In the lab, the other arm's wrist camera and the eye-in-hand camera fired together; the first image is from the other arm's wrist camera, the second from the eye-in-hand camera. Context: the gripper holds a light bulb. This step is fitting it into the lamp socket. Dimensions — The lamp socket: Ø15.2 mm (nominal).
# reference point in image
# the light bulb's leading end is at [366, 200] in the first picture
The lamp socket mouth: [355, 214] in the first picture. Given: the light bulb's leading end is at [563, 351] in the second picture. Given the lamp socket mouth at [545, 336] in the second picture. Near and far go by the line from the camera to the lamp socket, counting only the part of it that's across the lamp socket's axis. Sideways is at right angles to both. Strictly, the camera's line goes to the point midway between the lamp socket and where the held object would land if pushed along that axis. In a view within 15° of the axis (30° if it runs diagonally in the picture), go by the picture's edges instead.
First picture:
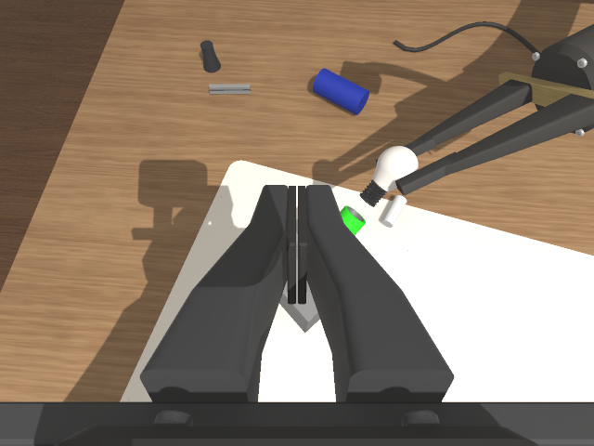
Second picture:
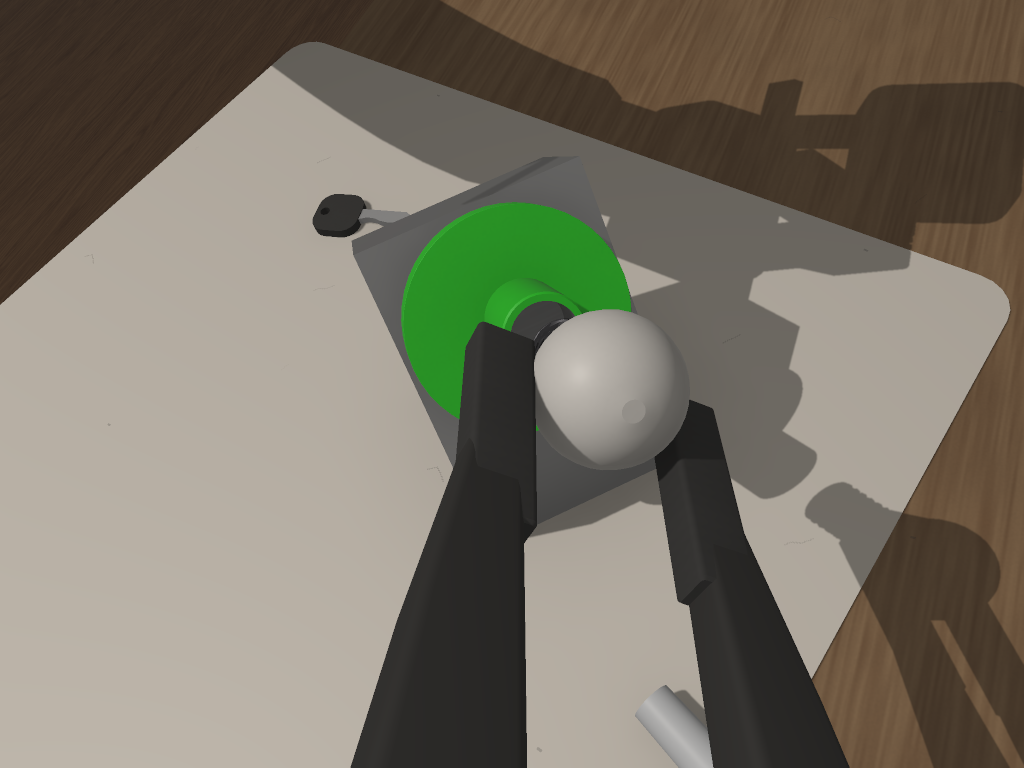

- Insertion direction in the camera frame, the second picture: [-0.19, -0.25, 0.95]
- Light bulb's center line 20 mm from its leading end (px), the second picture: [591, 375]
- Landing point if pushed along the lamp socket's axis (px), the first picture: [355, 213]
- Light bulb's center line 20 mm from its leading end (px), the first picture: [386, 178]
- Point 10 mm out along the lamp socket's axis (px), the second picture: [556, 346]
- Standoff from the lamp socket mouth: 12 mm
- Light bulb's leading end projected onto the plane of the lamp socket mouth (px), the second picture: [549, 339]
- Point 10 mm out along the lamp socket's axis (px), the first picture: [365, 203]
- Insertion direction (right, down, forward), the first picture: [-0.59, 0.73, 0.35]
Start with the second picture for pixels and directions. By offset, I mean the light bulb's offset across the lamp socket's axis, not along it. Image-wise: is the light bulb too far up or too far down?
Too far down
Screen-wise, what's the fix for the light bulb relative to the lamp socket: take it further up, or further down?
Take it further up on the screen.
